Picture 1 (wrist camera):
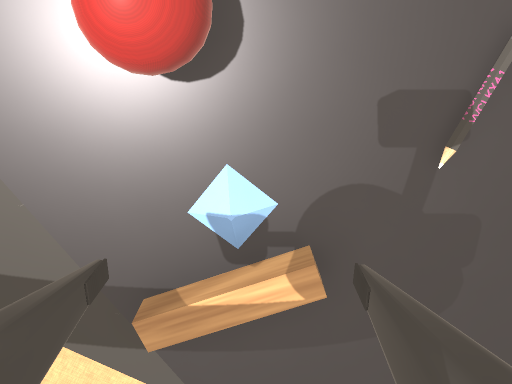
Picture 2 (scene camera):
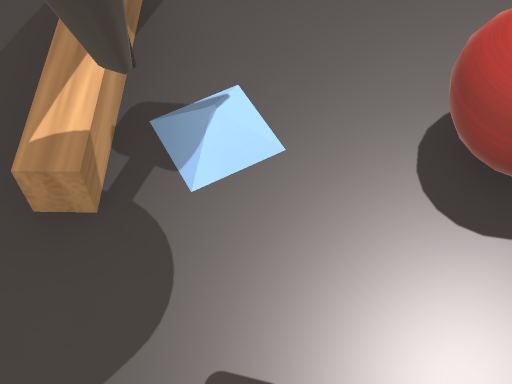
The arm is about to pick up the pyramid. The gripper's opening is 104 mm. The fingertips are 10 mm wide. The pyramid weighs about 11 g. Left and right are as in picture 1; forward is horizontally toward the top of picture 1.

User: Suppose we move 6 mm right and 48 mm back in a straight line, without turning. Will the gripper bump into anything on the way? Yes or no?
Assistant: No
